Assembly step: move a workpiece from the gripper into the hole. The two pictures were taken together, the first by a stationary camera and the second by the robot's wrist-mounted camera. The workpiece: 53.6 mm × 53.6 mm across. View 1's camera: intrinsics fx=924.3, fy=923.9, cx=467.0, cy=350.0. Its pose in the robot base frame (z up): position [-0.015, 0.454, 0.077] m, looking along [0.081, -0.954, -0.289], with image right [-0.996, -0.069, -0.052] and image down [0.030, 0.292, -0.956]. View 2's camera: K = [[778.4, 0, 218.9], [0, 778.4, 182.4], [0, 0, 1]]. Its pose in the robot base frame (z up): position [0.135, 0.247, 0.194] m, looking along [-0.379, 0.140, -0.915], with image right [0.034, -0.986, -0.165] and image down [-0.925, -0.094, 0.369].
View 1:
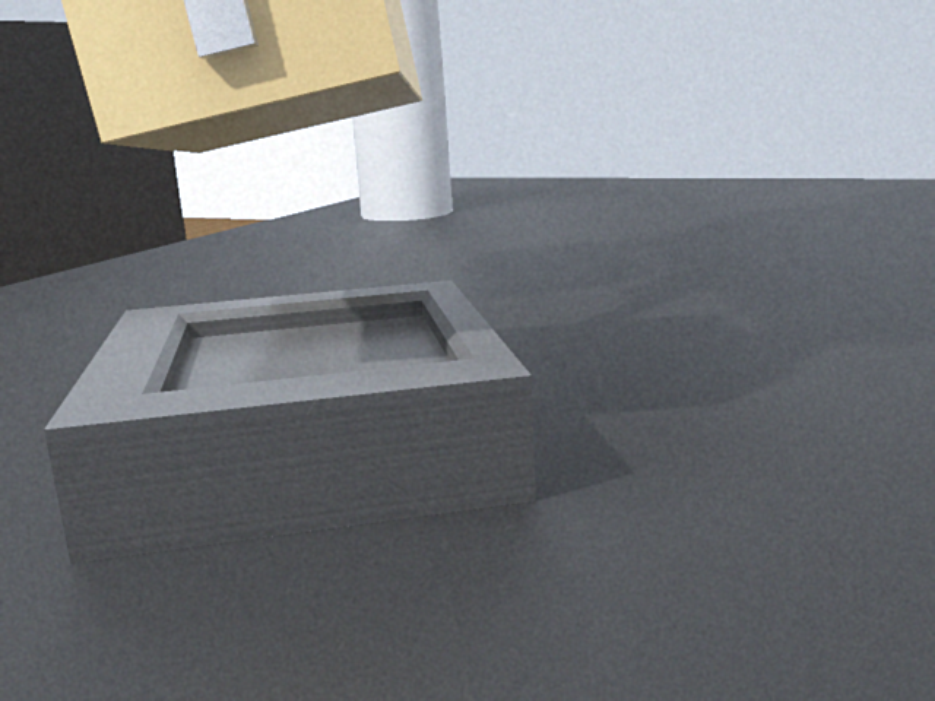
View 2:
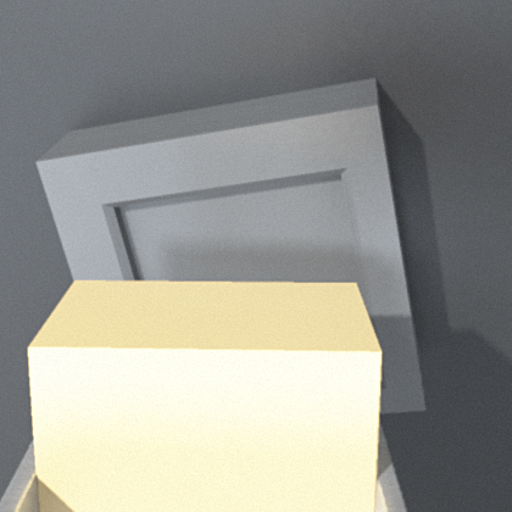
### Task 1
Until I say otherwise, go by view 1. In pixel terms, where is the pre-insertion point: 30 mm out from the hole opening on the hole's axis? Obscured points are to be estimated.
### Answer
[294, 193]
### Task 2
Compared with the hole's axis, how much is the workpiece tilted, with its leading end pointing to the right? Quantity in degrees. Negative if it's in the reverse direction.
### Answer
8
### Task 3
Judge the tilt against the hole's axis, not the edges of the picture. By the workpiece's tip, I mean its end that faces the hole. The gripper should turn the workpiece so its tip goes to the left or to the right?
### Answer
So the tip goes to the left.
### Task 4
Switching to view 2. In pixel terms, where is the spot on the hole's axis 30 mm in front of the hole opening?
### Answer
[227, 368]
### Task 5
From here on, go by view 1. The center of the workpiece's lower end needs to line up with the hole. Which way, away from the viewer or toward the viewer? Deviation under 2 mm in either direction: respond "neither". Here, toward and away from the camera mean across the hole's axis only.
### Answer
neither
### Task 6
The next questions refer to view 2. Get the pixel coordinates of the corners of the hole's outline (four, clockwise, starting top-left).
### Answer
[111, 210], [340, 176], [377, 382], [166, 400]
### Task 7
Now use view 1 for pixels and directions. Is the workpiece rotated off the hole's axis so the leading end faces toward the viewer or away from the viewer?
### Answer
toward
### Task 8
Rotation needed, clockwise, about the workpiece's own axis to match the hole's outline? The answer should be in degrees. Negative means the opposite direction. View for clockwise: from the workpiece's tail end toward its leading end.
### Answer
-11
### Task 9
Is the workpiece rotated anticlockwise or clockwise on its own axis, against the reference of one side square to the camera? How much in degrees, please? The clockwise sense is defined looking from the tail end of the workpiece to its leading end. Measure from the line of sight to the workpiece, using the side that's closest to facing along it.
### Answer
11° clockwise
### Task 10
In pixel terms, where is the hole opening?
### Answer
[309, 333]
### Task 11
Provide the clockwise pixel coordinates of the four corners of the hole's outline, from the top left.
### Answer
[186, 314], [421, 292], [462, 356], [154, 389]
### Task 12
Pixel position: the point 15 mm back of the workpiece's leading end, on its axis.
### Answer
[264, 44]
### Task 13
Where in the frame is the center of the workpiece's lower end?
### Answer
[284, 119]
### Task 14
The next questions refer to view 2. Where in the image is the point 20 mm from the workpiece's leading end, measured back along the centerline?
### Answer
[209, 467]
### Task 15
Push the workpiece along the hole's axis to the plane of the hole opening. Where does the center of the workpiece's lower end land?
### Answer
[245, 296]
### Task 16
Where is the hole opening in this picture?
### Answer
[246, 297]
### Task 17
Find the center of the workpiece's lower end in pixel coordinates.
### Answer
[215, 410]
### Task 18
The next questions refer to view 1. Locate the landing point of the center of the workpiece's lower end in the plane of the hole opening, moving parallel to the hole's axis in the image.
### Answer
[306, 333]
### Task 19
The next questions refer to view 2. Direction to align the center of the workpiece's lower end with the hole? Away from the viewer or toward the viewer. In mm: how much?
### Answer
0.4 mm away
